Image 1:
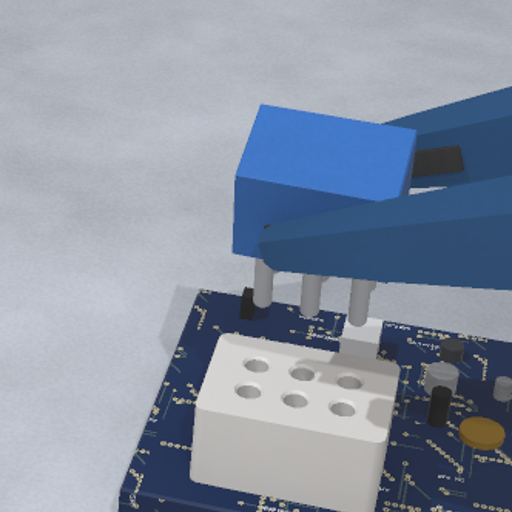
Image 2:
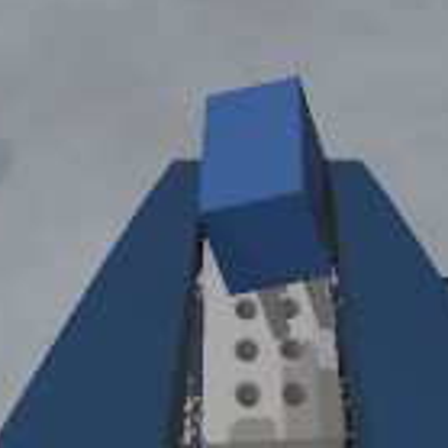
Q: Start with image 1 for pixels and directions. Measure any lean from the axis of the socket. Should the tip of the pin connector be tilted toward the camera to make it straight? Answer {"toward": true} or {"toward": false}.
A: {"toward": true}

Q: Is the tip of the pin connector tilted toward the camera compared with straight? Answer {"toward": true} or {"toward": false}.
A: {"toward": false}

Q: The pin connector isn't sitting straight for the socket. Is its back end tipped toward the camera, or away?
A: Toward

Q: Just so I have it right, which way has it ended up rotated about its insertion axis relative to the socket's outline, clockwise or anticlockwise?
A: Clockwise

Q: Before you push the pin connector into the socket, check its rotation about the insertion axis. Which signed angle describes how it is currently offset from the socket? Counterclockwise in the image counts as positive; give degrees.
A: -2°

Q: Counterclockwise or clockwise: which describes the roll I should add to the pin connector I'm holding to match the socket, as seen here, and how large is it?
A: Counterclockwise, 2°.

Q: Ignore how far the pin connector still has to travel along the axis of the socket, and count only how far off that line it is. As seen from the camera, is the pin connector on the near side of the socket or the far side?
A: far

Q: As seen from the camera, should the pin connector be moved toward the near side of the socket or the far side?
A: near

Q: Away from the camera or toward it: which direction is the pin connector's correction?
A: Toward the camera.
